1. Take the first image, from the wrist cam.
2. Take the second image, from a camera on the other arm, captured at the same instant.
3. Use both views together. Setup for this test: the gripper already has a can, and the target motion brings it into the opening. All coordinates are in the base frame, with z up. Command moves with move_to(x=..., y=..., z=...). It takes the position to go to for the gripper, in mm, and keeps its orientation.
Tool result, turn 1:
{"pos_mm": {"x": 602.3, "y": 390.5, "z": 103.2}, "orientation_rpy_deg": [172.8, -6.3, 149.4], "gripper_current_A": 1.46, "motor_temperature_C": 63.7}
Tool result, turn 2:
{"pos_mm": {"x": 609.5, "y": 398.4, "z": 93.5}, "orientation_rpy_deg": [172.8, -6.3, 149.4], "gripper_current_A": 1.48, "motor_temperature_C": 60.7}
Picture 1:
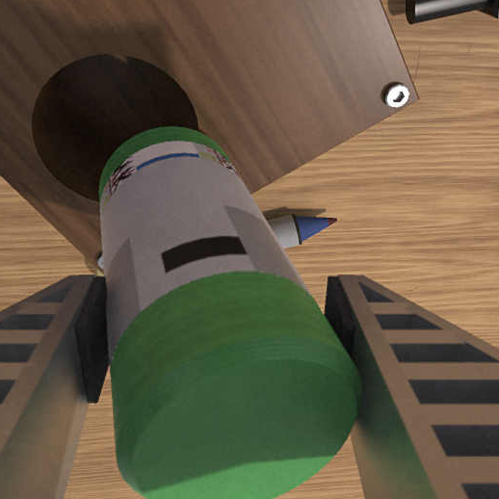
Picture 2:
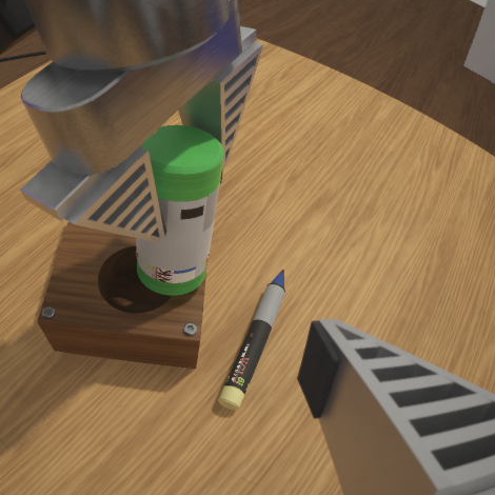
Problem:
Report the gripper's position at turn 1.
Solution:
{"x": 602.3, "y": 390.5, "z": 103.2}

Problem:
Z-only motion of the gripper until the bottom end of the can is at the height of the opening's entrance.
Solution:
move_to(x=609.5, y=398.4, z=88.7)
